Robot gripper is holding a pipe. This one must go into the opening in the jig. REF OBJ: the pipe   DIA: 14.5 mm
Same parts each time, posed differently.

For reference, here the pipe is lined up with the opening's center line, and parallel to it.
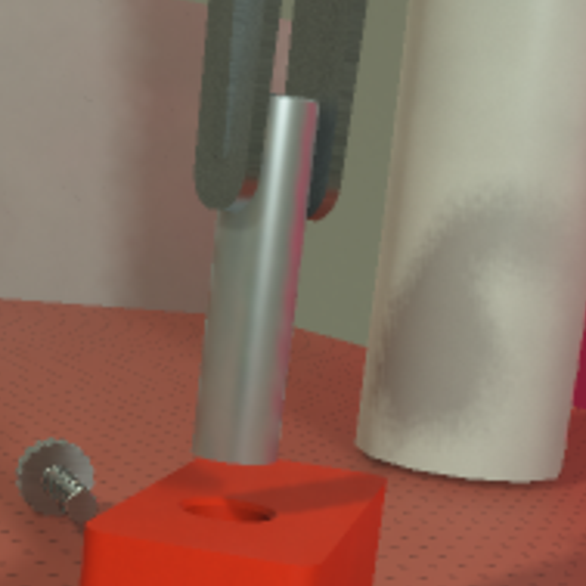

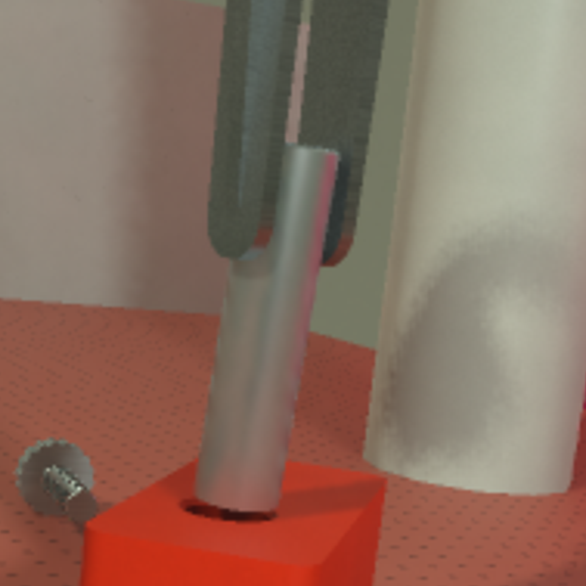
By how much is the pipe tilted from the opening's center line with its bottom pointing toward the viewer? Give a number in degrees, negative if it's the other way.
-3

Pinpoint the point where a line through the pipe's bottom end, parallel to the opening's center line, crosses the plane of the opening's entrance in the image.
(234, 511)

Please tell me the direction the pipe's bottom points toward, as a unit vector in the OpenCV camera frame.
[-0.17, 0.96, 0.24]

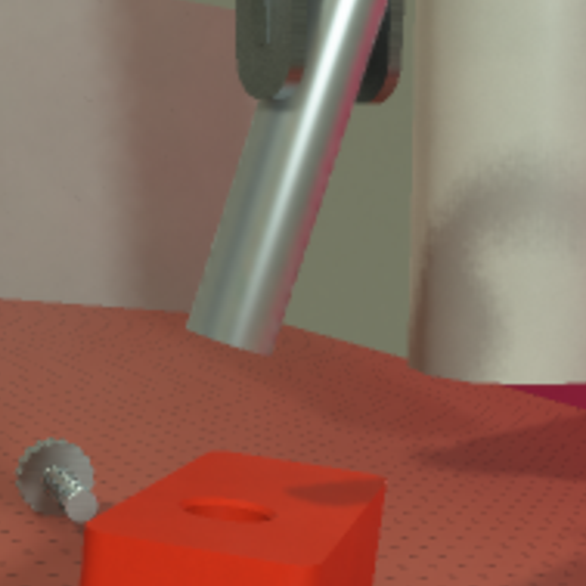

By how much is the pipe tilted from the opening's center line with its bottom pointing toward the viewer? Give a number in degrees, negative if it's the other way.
3

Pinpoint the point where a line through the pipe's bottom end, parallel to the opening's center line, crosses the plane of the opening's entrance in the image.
(209, 514)

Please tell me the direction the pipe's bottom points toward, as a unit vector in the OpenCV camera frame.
[-0.31, 0.94, 0.12]

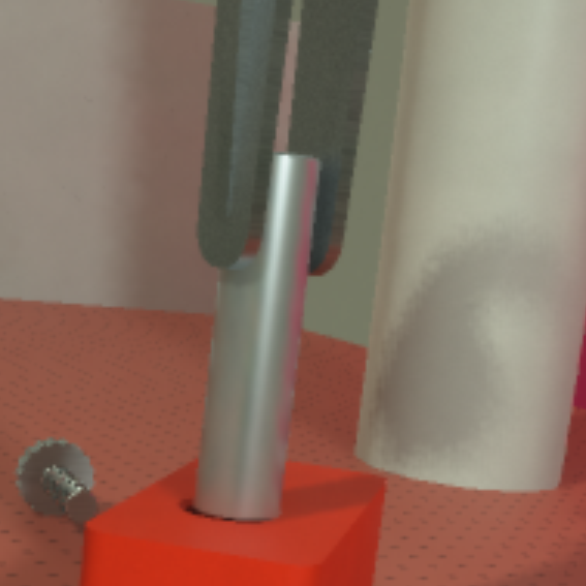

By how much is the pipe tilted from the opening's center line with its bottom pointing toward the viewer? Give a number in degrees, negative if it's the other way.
2

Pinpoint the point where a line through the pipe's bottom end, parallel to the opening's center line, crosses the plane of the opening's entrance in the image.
(236, 512)

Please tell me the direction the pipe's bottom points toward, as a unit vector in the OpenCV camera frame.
[-0.12, 0.98, 0.14]

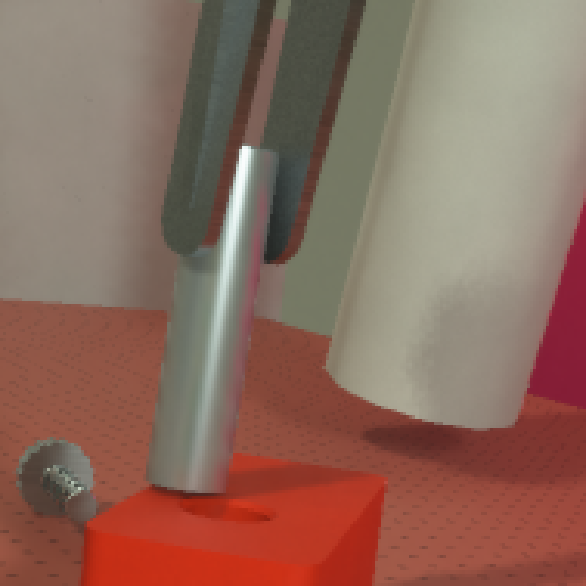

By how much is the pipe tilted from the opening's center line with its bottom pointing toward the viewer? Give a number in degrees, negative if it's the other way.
4

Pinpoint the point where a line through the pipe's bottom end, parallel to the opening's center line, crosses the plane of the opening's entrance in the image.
(184, 492)

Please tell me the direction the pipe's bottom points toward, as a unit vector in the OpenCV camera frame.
[-0.16, 0.98, 0.10]

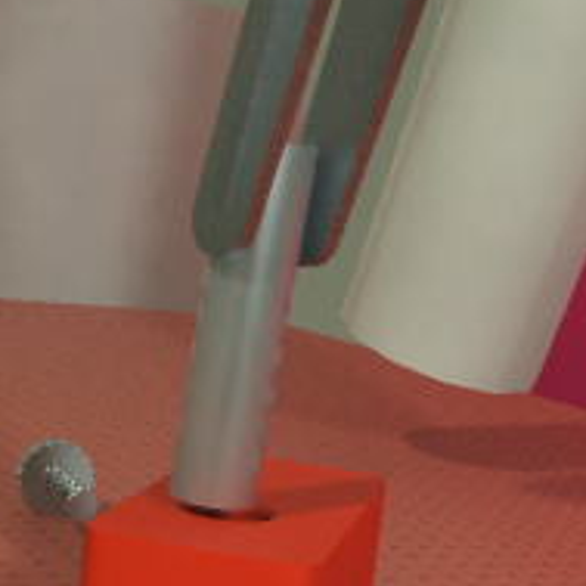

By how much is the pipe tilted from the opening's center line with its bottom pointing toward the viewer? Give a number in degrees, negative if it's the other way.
-1

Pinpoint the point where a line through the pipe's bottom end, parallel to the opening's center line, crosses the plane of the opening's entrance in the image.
(209, 512)

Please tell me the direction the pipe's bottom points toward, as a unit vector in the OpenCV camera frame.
[-0.18, 0.96, 0.20]

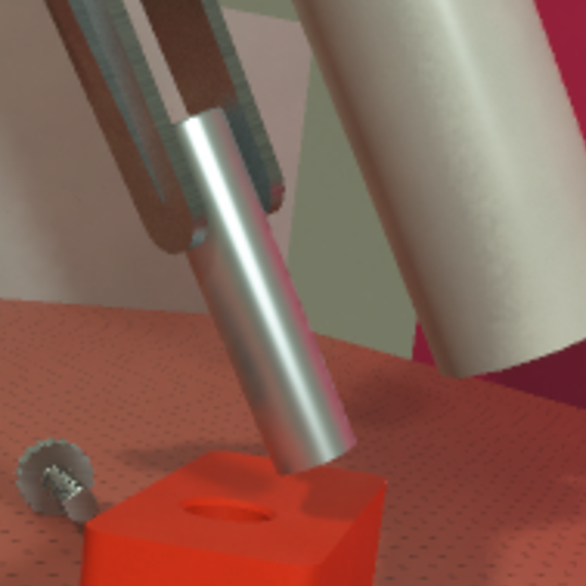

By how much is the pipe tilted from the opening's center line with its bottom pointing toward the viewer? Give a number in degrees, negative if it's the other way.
-1

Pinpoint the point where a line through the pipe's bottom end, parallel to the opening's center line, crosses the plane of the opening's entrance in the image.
(308, 518)

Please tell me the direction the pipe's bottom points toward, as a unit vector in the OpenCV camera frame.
[0.38, 0.91, 0.18]
